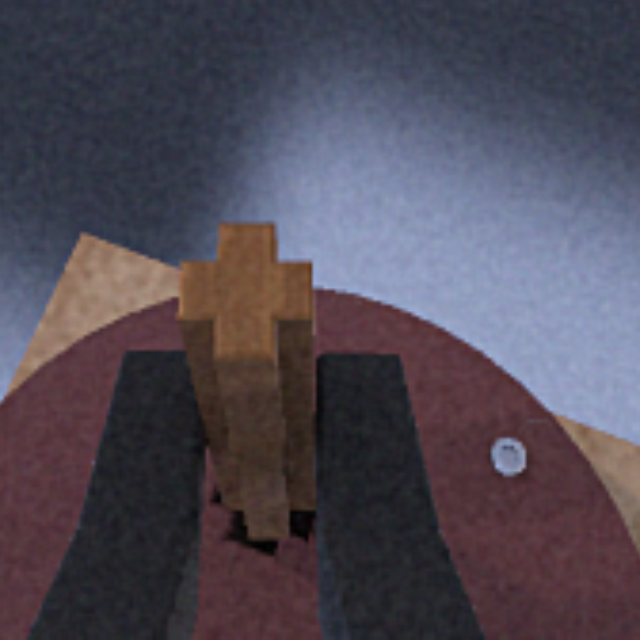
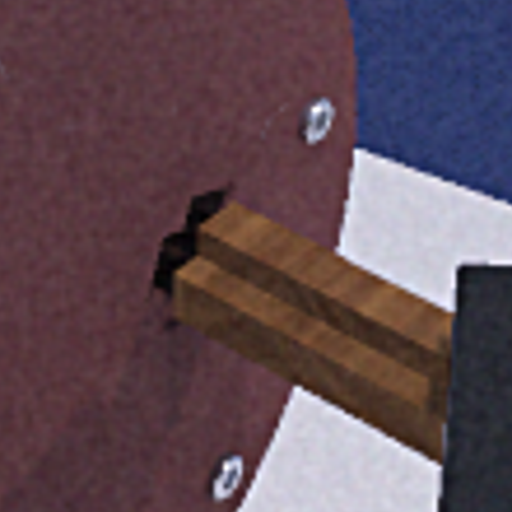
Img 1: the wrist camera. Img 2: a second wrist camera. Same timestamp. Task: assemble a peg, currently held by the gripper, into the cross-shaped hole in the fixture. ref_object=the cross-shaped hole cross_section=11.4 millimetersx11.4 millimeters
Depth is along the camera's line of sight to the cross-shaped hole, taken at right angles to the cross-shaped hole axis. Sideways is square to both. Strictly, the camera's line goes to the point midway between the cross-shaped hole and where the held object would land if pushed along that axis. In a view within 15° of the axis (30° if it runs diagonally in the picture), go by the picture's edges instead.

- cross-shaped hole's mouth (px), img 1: (269,495)
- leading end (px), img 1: (270,488)
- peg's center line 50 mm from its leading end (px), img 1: (255,367)
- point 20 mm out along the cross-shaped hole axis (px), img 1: (270,441)
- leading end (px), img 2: (213,262)
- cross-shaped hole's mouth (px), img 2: (197,256)
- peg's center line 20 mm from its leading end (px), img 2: (392,358)
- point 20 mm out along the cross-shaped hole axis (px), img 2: (384,349)
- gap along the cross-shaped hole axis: 1.6 mm
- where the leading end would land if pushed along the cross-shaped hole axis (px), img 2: (199,256)
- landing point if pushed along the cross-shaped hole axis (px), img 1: (270,492)

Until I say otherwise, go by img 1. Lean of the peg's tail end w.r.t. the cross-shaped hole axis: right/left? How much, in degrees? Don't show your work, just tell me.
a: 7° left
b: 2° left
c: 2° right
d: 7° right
b

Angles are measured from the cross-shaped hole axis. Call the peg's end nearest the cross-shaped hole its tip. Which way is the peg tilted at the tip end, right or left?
Right

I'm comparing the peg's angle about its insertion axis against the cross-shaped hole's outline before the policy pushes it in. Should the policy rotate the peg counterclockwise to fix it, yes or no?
No.

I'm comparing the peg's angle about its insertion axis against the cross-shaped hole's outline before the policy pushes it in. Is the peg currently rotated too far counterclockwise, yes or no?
Yes.

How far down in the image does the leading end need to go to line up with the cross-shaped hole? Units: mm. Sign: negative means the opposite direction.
0.3

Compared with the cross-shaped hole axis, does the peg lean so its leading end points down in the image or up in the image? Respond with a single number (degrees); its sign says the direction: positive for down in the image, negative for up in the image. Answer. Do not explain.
-4

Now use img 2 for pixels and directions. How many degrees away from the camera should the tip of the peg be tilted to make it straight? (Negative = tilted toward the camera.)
-4°

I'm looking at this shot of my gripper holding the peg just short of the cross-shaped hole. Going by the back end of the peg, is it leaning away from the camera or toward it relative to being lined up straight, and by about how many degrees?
Toward the camera, 4°
